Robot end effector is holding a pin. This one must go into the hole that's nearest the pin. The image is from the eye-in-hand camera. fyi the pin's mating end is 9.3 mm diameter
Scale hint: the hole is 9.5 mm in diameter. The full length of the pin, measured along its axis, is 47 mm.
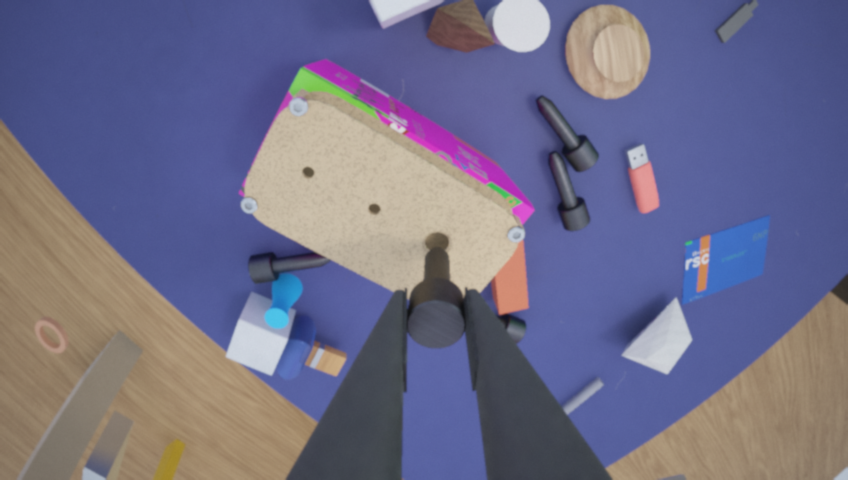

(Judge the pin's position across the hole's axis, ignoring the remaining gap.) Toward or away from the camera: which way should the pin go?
Toward the camera
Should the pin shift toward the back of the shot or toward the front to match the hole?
Toward the front
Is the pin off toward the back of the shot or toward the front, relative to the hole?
Toward the back
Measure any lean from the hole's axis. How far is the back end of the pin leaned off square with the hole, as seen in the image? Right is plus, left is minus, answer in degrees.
-2°
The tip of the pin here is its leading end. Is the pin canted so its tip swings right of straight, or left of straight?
Right
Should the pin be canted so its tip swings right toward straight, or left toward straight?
Left
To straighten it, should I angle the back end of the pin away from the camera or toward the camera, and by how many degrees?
Away from the camera, 5 degrees
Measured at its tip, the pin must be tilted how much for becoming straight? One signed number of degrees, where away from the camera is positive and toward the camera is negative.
-5°
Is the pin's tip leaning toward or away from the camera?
It's leaning away from the camera.
